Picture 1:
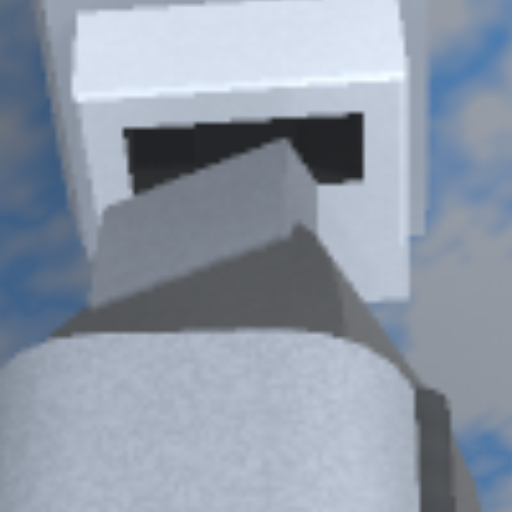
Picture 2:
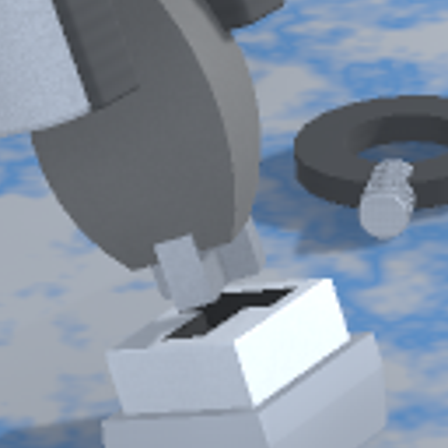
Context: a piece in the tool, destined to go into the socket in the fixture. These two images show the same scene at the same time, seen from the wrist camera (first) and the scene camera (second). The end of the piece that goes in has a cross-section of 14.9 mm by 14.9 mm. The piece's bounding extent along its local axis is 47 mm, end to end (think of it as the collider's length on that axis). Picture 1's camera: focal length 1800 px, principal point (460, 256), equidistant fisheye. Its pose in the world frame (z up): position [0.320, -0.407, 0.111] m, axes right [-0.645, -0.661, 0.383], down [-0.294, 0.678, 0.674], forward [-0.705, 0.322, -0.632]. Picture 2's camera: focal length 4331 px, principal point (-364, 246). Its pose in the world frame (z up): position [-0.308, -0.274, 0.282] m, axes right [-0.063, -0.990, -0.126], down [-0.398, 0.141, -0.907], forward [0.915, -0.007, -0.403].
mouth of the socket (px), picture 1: (249, 206)
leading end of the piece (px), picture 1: (243, 236)
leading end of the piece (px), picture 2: (207, 292)
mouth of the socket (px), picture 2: (217, 314)
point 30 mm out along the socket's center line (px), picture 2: (152, 113)
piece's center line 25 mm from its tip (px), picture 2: (147, 125)
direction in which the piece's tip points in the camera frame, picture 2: [0.35, 0.92, 0.14]
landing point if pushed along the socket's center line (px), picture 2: (214, 314)
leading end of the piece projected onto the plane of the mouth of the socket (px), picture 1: (242, 205)
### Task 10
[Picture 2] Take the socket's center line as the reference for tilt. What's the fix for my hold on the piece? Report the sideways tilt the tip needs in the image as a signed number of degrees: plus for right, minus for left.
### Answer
-2°
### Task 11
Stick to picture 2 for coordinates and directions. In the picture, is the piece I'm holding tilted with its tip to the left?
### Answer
No
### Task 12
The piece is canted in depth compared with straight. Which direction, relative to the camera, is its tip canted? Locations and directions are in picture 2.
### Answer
Toward the camera
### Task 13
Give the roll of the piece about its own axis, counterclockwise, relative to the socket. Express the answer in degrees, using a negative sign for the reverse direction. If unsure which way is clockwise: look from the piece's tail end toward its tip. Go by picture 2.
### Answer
25
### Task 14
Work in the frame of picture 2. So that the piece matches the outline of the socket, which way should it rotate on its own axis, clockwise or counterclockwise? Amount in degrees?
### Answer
clockwise, 25°
